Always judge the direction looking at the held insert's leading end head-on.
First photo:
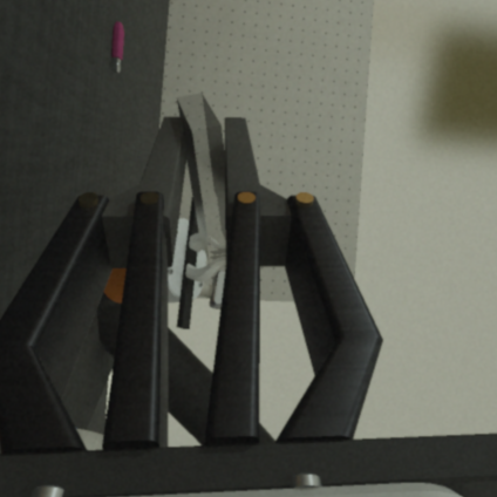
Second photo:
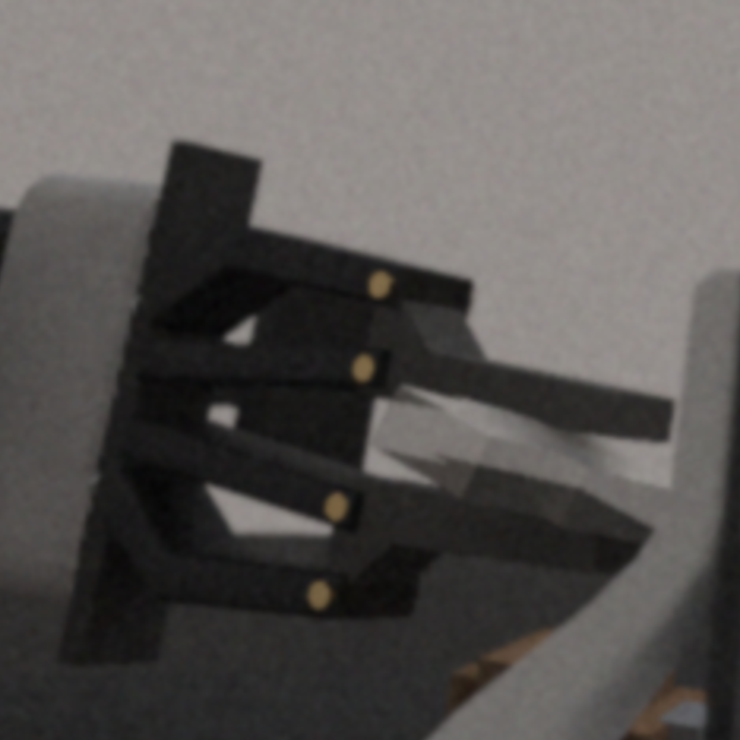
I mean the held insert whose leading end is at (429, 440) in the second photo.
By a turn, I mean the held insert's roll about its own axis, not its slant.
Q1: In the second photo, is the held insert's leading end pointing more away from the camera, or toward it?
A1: Toward

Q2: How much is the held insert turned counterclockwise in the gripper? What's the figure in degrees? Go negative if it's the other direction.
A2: -15
